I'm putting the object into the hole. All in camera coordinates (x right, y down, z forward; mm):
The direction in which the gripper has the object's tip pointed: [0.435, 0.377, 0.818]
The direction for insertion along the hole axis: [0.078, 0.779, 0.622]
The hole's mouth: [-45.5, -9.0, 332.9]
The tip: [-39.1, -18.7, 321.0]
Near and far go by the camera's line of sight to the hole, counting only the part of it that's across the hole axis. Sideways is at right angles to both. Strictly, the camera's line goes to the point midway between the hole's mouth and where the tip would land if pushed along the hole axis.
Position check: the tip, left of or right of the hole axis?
right

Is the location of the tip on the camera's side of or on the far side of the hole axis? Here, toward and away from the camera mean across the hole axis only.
camera's side

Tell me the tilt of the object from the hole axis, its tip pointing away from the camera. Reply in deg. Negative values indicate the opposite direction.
21

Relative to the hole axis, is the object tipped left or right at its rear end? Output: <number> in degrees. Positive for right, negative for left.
-27
